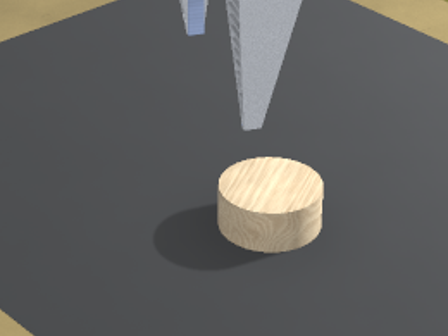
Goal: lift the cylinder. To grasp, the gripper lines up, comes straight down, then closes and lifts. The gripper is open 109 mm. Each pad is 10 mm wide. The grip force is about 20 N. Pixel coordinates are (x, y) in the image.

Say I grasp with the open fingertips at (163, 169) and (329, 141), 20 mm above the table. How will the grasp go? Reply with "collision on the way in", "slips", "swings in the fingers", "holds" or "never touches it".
never touches it
